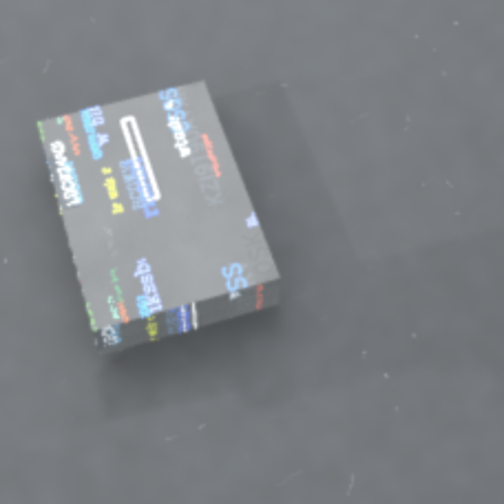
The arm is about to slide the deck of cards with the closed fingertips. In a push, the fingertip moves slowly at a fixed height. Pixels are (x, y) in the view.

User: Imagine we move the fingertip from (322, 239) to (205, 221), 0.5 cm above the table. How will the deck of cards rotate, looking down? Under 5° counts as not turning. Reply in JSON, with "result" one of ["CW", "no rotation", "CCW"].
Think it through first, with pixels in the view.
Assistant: In the view, it goes mostly left.
The center of mass is at (154, 210). Projected to the push's height, it's at (155, 216).
The push's line passes through the center of mass.
Pushing left, through the center of mass, slides it with almost no turn.
Answer: {"result": "no rotation"}
